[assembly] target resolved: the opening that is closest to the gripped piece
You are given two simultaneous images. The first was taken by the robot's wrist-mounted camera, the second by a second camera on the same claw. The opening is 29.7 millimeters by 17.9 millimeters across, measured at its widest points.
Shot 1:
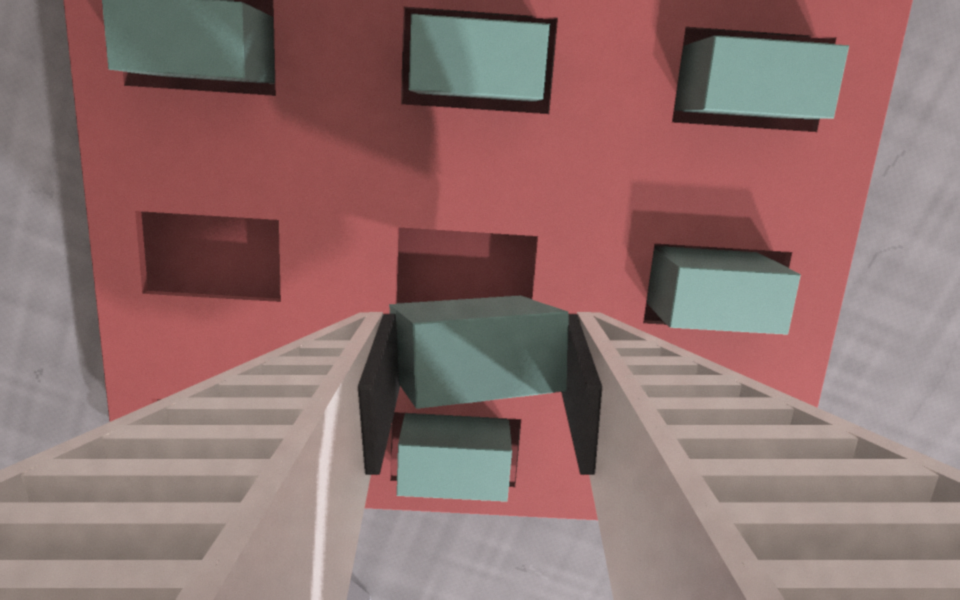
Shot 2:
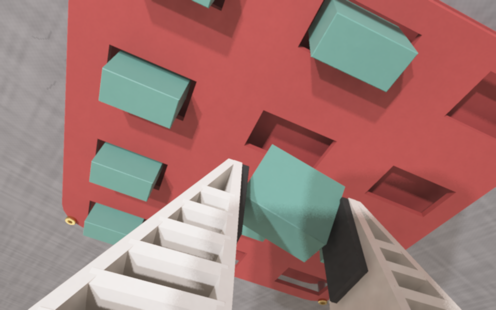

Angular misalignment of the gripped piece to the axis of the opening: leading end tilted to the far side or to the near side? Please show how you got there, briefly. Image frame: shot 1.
Leading end at [457, 334]
20 mm back along its center line: [492, 357]
If it were straight, that would be at [453, 378]
The difference has a component of 20.8 px to the near side
At about 6.11 px/mm, that's 20.8 / 6.11 = 3.4 mm
Its rear end leans asin(3.4 / 20) = 10° that way, so its leading end points to the far side
Final answer: far side

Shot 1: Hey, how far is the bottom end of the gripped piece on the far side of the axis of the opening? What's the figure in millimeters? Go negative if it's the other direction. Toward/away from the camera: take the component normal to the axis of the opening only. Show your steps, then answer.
Shot 1: leading end at [457, 334], opening at [465, 273]
Shot 2: leading end at [299, 176], opening at [289, 143]
Let g be the gap along the axis, d the offset away from shot 1's camera, and s the offset to the right in shot 1
s ≈ -0.7 mm
In shot 1 it looks 11.2 mm out along the axis: 0.24 g + 0.97 d + 0.01 s = 11.2
In shot 2 it looks 10.2 mm out along the axis: 0.61 g - 0.7 d - 0.37 s = 10.2
Solving: g = 23.0 mm, d = 5.9 mm
Final answer: +5.9

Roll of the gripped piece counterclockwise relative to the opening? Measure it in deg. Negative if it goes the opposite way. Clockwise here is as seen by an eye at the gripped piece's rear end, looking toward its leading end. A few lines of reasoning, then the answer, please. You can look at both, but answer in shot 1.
Across its leading end, its midline runs from [456, 299] to [458, 368]
Matched to the opening, that would run from [458, 299] to [456, 368]
So it's rolled about 4° counterclockwise
Final answer: +4

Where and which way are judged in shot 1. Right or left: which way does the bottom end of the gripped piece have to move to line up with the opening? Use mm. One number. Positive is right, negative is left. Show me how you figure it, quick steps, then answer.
Leading end at [457, 334], opening at [465, 273]
Gap along the axis ≈ 22.9 mm
Pushed straight in, it lands at [460, 299]
Its miss has a component of 3.3 px left
Scale that way ≈ 4.65 px/mm
Offset = 3.3 / 4.65 = 0.7 mm
Final answer: +0.7

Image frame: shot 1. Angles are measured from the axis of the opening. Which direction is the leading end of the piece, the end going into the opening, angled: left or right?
left
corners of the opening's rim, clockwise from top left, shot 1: [397, 227], [538, 236], [530, 316], [395, 308]
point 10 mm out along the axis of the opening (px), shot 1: [464, 285]
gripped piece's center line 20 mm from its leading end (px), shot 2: [275, 226]
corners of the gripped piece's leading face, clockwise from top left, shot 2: [272, 143], [345, 186], [324, 207], [259, 168]
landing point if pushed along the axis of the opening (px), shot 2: [298, 133]
